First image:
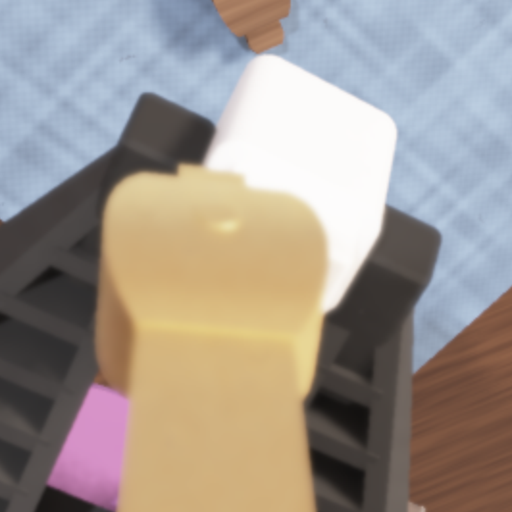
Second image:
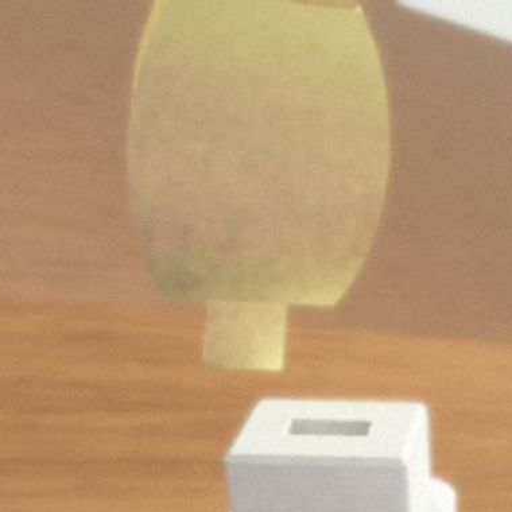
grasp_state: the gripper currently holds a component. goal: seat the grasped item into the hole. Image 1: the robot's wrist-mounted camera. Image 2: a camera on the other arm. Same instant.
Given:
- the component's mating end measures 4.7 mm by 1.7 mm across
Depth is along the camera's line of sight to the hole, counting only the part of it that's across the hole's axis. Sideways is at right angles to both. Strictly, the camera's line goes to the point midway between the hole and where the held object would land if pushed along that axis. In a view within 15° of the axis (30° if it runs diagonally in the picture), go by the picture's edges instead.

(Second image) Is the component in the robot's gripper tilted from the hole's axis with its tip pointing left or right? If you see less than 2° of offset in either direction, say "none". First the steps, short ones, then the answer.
Tip at (242, 362)
10 mm back along its center line: (252, 213)
If it were straight, that would be at (224, 210)
The difference has a component of 28.2 px right
At about 17.31 px/mm, that's 28.2 / 17.31 = 1.6 mm
Its rear end leans asin(1.6 / 10) = 9° that way, so its tip points left
Answer: Left
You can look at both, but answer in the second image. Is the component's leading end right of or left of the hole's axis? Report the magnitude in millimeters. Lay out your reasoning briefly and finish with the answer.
Tip at (242, 362), hole at (328, 427)
Gap along the axis ≈ 1.5 mm
Pushed straight in, it lands at (245, 384)
Its miss has a component of 77.8 px left
Scale that way ≈ 16.68 px/mm
Offset = 77.8 / 16.68 = 4.7 mm
Answer: 4.7 mm left
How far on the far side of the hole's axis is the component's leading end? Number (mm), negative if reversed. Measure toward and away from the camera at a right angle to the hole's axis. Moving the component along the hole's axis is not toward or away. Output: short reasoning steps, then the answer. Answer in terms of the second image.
The second image: tip at (242, 362), hole at (328, 427)
The first image: tip at (212, 178), hole at (265, 270)
Let g be the gap along the axis, d the offset away from the second image's camera, and s the offset to the right in the second image
s ≈ -4.7 mm
In the second image it looks 4.6 mm out along the axis: 0.89 g + 0.46 d + 0.02 s = 4.6
In the first image it looks -5.1 mm out along the axis: 0.49 g - 0.87 d - 0.08 s = -5.1
Solving: g = 1.6 mm, d = 7.2 mm
Answer: 7.2
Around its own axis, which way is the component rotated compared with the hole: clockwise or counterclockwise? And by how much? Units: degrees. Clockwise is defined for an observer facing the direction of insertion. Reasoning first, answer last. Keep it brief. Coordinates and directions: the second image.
Across its tip, its midline runs from (203, 361) to (280, 364)
Matched to the hole, that would run from (205, 356) to (279, 369)
So it's rolled about 18° counterclockwise
Answer: 18° counterclockwise
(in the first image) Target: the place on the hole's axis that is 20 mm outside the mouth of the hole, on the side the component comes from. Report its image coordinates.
(224, 417)
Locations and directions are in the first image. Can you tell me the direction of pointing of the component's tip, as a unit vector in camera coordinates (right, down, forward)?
[-0.14, -0.62, 0.77]
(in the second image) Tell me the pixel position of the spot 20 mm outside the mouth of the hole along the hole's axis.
(297, 90)
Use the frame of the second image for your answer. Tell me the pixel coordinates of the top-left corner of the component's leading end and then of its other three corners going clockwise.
(203, 355), (279, 358), (281, 370), (204, 367)
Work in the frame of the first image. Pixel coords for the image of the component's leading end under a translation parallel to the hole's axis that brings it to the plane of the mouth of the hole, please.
(215, 169)
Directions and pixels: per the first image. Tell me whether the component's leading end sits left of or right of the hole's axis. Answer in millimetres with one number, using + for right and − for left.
-5.6
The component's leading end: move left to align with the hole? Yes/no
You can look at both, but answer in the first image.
No
